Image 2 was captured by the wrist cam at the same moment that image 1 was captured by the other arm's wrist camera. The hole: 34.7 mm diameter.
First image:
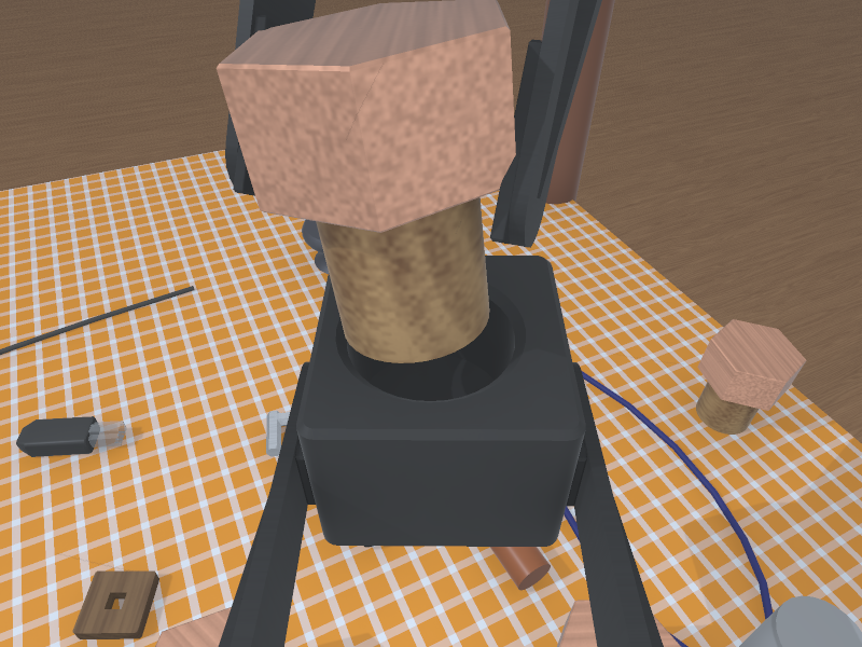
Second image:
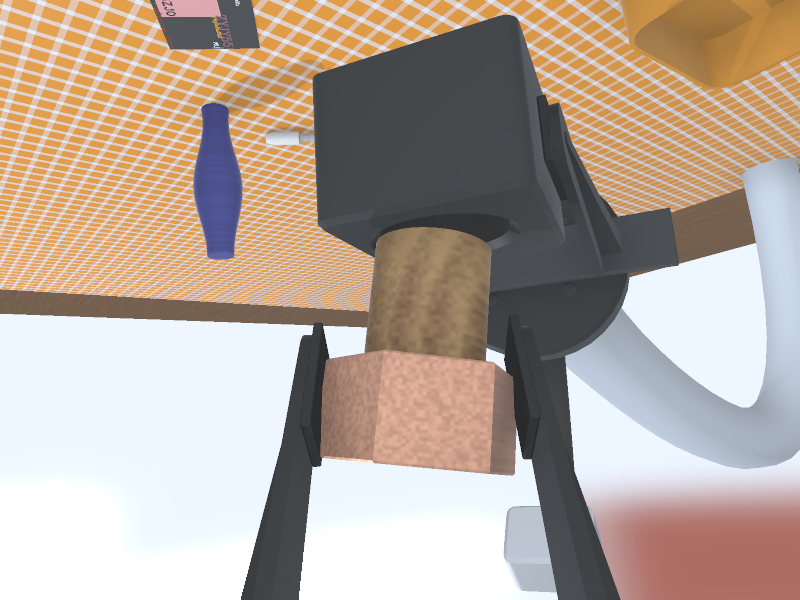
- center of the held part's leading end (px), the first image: x=416, y=316
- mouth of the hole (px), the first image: x=430, y=329
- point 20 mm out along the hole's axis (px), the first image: x=429, y=249
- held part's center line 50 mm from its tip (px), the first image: x=372, y=55
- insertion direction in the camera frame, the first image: [0.01, 0.73, 0.68]
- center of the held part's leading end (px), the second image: x=433, y=250
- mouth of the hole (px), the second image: x=444, y=239
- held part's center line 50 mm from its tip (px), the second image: x=417, y=449
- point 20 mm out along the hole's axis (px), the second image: x=451, y=315
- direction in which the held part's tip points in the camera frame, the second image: [0.09, -0.96, 0.27]
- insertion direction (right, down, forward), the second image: [-0.06, -0.98, 0.20]
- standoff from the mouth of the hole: 2.6 mm
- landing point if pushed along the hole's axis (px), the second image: x=432, y=240
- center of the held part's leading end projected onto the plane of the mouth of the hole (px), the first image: x=416, y=325
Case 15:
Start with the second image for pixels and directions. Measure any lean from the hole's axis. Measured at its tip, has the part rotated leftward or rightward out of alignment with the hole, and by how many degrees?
Rightward, 8°
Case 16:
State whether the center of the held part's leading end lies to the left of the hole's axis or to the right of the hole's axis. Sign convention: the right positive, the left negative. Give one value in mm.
-3.1
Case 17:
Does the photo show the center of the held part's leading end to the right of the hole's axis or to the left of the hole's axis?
left
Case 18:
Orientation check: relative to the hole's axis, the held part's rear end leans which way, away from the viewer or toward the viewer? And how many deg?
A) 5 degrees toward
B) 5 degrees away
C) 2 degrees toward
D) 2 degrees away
A
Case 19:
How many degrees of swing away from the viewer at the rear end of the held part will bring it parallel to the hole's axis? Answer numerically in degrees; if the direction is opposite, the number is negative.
5
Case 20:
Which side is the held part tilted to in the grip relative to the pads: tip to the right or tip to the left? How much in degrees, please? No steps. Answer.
right, 7 degrees
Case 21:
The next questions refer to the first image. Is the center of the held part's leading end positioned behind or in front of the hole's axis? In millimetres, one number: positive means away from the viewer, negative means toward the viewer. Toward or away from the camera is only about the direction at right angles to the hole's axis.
1.2
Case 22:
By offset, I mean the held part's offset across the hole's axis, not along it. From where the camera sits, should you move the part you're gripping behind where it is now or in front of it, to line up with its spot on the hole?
In front
